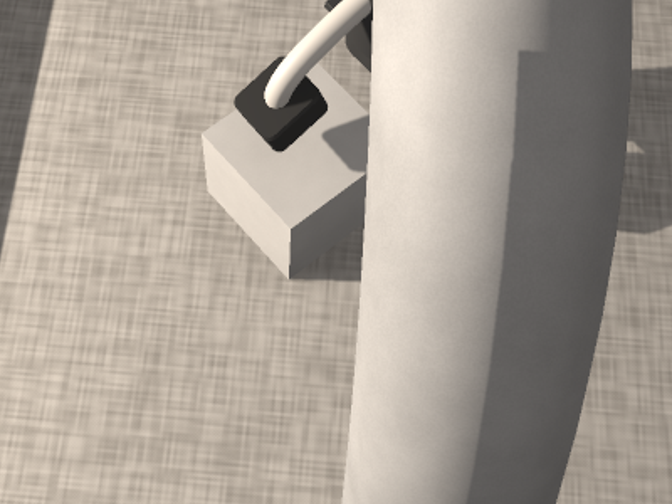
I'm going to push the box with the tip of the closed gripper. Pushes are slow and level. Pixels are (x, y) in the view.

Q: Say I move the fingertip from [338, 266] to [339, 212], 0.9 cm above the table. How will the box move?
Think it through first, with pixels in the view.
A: In the view, it goes mostly up.
The center of mass is at [300, 169]. Projected to the push's height, it's at [299, 190].
The push's line passes right of the center of mass.
Pushing up, right of the center of mass, turns it counterclockwise.
Answer: It slides, and turns counterclockwise by about 10° (seen from above).
